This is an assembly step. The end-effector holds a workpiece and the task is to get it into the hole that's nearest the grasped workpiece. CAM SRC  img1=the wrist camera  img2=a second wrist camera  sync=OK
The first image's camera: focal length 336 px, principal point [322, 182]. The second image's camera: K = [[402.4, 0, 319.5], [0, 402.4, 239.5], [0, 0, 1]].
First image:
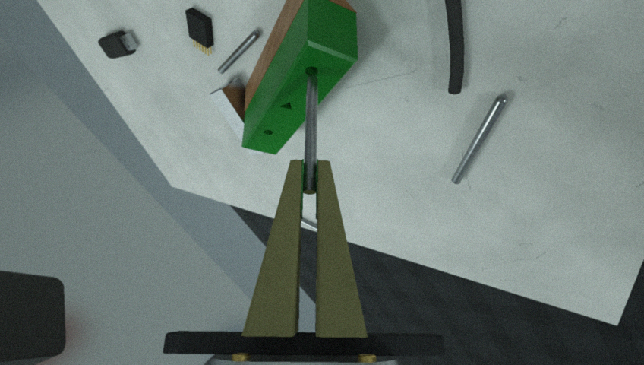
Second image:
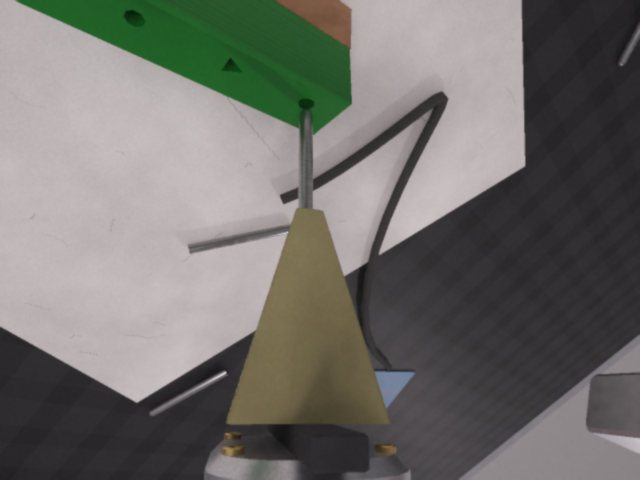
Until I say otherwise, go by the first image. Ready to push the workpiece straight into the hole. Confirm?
Yes. It's lined up and straight, so guide it straight in.

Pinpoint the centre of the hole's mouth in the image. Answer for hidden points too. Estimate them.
[311, 71]

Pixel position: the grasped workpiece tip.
[312, 75]

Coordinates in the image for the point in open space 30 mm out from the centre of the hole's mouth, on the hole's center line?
[310, 130]

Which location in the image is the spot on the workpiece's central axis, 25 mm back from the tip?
[311, 124]

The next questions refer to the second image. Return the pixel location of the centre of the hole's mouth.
[306, 104]

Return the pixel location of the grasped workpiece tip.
[305, 110]

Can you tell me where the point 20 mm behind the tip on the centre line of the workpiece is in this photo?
[305, 157]

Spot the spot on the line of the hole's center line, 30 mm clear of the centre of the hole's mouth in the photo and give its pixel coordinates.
[305, 176]

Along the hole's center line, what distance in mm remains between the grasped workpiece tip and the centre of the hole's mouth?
2 mm

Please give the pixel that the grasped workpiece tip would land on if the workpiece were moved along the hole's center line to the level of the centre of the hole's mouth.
[306, 104]

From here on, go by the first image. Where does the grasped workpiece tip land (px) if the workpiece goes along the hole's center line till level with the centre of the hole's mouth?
[312, 71]
